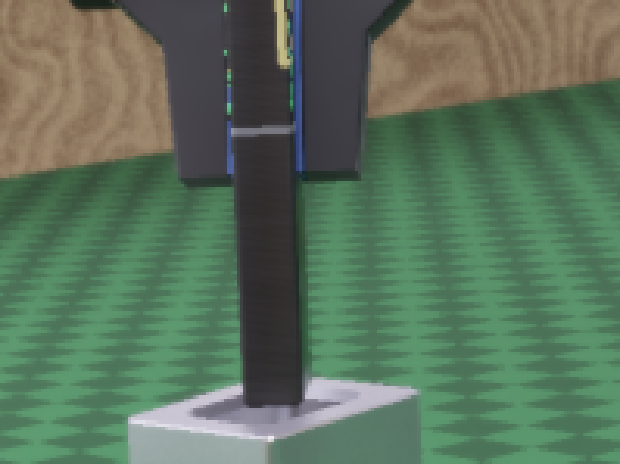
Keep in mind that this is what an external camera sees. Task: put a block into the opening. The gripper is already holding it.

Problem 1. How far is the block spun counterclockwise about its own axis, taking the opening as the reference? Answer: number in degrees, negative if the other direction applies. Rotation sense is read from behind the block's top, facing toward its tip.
33

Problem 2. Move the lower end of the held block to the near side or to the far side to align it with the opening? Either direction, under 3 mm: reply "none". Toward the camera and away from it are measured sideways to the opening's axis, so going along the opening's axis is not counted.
none

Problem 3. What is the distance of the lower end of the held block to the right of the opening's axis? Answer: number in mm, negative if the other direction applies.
0.7

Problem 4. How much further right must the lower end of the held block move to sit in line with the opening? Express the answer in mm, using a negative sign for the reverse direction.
-0.7

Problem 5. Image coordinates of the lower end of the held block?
(278, 395)

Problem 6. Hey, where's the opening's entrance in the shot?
(273, 403)

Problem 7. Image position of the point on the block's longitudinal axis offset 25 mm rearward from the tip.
(270, 228)

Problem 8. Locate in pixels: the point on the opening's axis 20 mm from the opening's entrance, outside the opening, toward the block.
(268, 270)

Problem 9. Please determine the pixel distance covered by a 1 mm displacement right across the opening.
6.8

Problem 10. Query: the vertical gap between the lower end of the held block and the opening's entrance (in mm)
1.1

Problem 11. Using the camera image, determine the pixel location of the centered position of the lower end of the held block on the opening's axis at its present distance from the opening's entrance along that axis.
(273, 396)

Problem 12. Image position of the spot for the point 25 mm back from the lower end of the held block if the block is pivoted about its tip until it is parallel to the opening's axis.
(270, 228)

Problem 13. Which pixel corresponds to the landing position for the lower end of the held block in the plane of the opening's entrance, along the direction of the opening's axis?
(278, 402)

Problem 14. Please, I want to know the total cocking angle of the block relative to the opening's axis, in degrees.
0

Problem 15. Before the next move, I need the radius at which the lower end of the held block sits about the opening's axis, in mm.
1.0
